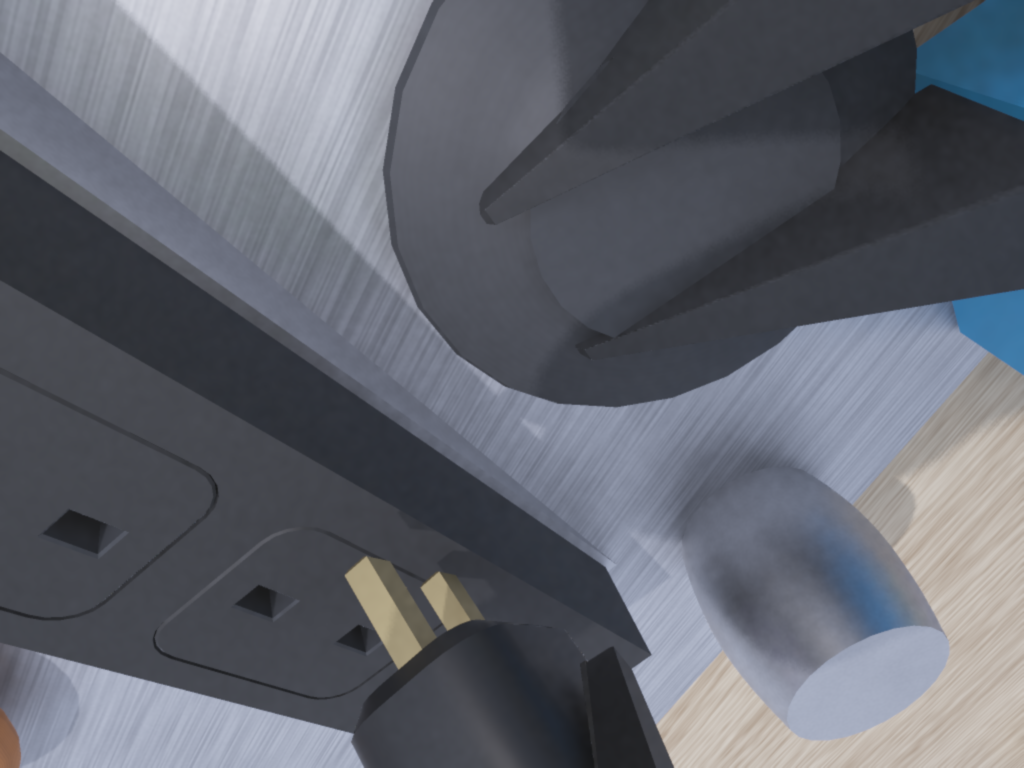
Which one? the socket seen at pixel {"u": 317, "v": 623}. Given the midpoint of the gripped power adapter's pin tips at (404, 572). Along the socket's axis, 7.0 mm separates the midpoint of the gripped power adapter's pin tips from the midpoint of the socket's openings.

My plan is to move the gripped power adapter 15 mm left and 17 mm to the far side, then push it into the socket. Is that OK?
No. Tilt the gripped power adapter's tail end 16° left and 13° to the near side, pivoting on its leading end. Roll it 4° counterclockwise, as seen from its tail end. Then make that move, and guide it straight in.
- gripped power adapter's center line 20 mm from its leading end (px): (475, 687)
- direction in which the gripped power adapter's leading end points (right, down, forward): [-0.56, -0.68, 0.47]
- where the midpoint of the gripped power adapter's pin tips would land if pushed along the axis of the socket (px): (394, 537)
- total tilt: 20°
